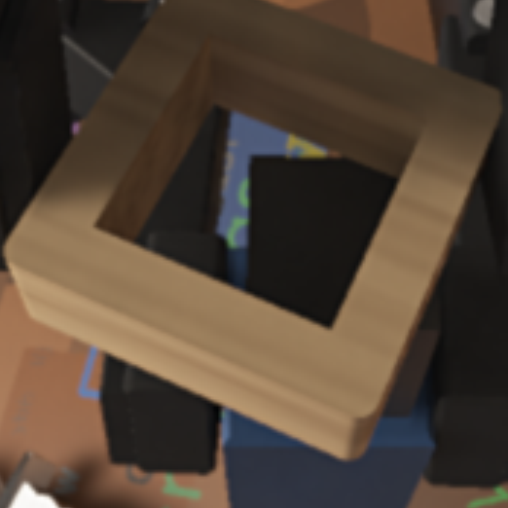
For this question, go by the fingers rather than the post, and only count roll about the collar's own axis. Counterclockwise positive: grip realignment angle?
+24°
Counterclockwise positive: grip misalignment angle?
-24°
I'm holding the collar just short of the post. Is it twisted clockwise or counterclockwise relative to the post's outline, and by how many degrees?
Clockwise, 24 degrees.
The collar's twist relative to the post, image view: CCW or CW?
CW
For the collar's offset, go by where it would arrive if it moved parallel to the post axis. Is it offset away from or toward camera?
Toward
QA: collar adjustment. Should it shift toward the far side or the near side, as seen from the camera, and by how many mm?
Far side, 0.6 mm
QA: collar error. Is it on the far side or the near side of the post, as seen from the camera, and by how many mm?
Near side, 0.6 mm
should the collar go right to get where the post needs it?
yes
